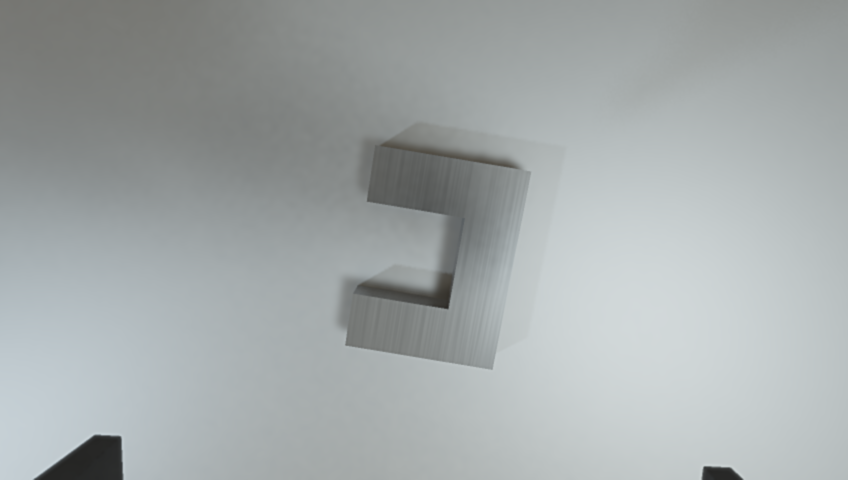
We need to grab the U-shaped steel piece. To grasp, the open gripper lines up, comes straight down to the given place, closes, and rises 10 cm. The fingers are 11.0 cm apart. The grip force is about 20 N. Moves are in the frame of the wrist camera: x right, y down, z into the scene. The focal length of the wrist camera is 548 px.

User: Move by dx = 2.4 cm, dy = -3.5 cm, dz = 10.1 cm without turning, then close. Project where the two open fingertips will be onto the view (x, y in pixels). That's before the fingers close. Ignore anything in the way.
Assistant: (333, 258) and (626, 272)

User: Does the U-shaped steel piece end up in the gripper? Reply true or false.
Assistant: true

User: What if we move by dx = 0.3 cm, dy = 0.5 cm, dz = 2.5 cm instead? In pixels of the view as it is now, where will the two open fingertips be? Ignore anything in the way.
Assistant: (194, 440) and (660, 464)

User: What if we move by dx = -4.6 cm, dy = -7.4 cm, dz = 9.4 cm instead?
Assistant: (139, 152) and (441, 166)

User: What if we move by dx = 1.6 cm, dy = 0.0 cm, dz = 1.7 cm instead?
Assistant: (236, 430) and (732, 455)

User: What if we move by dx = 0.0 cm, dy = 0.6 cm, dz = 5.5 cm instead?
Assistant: (225, 406) and (604, 425)
